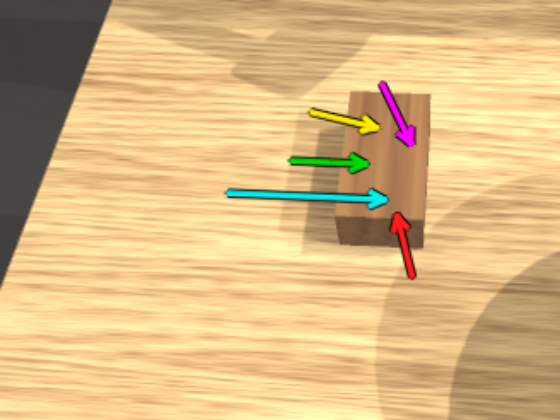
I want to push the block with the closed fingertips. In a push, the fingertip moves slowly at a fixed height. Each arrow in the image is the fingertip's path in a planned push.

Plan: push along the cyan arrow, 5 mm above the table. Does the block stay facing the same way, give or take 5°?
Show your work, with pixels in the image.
The push goes from (228, 193) to (384, 199).
In the image, it goes mostly right.
The center of mass is at (386, 168). Projected to the push's height, it's at (386, 176).
The push's line passes below the center of mass.
Pushing right, below the center of mass, turns it counterclockwise.
Answer: No
